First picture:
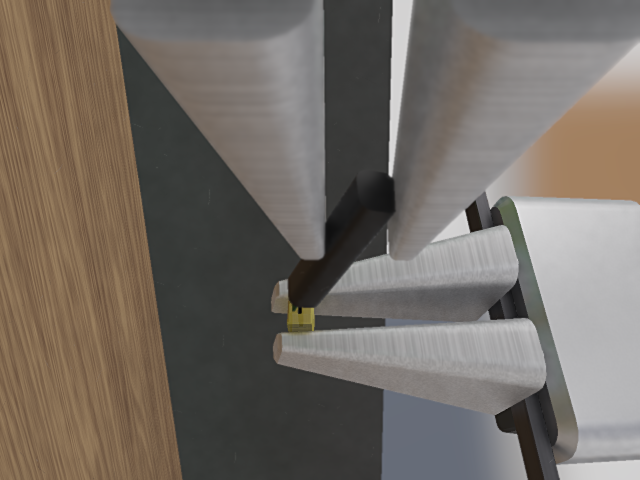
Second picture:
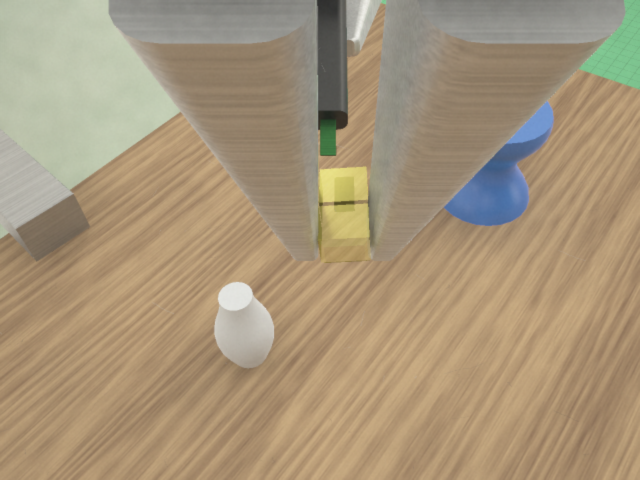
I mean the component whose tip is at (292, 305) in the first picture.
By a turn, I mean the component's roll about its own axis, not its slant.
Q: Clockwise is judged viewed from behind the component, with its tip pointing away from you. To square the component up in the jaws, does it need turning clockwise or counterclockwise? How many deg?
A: 6 degrees clockwise

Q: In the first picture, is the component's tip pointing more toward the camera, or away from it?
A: away

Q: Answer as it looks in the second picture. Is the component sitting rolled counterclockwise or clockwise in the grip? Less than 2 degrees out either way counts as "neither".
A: clockwise
